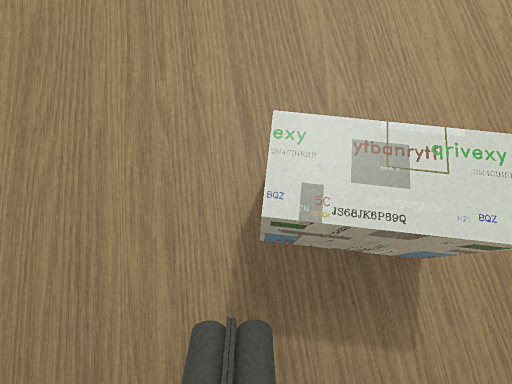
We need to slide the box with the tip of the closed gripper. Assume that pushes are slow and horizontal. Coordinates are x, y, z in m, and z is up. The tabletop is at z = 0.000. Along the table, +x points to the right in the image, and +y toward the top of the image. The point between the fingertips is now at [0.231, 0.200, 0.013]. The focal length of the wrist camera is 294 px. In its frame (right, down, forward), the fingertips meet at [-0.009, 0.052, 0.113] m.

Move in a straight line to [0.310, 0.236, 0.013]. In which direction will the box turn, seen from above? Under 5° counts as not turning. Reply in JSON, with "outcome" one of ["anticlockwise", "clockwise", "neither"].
{"outcome": "anticlockwise"}
